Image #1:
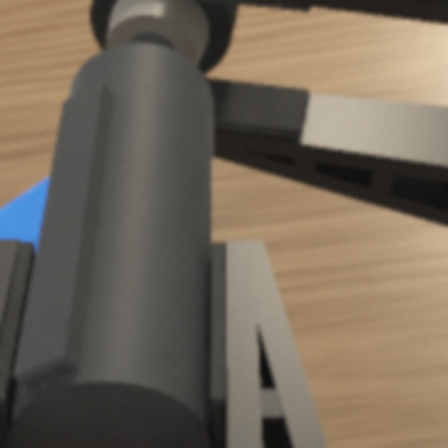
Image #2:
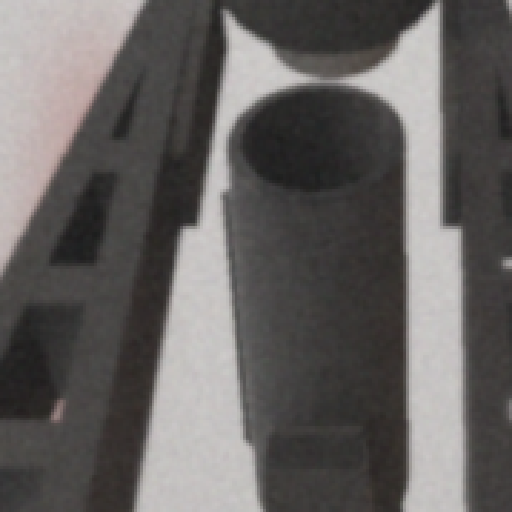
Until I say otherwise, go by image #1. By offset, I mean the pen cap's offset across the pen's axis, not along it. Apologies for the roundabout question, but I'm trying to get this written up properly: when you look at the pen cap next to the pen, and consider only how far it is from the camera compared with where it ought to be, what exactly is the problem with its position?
It's too close to the camera
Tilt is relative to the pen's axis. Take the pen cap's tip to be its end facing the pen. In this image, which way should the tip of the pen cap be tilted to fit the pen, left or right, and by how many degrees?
Right, 8 degrees
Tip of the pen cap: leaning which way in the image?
Left
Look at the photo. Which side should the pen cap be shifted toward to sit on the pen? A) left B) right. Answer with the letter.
A
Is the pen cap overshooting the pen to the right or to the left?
right
